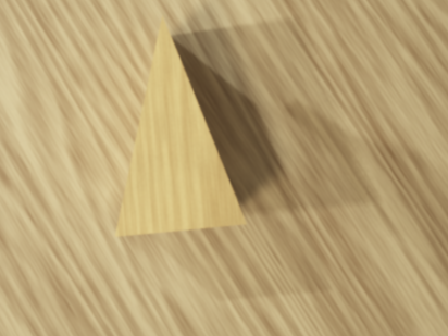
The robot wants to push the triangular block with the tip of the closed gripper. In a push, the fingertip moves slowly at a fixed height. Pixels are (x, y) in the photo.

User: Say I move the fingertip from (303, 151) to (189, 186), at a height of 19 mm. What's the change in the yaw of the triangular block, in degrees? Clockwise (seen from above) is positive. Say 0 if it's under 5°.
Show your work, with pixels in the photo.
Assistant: In the photo, it goes mostly left.
The center of mass is at (177, 154).
The push's line passes below the center of mass.
Pushing left, below the center of mass, turns it clockwise.
Answer: 31
